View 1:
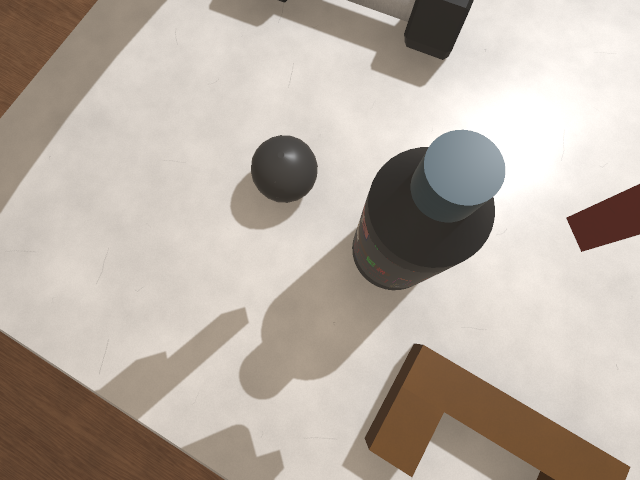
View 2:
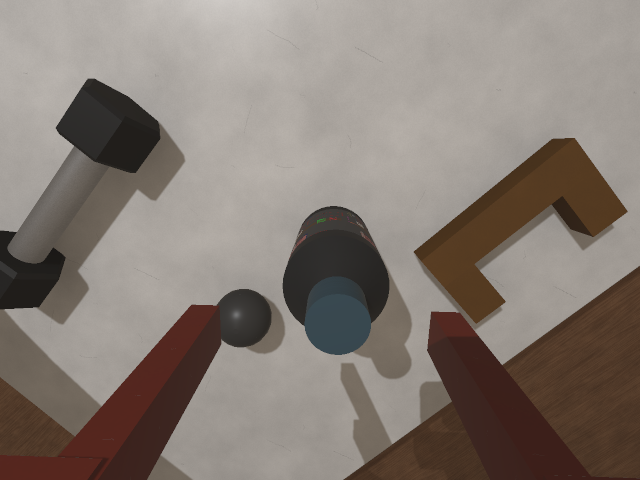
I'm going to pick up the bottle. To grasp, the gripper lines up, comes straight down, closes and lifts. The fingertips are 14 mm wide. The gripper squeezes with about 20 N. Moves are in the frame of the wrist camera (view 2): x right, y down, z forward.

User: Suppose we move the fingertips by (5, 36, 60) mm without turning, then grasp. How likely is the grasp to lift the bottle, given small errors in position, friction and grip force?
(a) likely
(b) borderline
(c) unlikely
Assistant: c
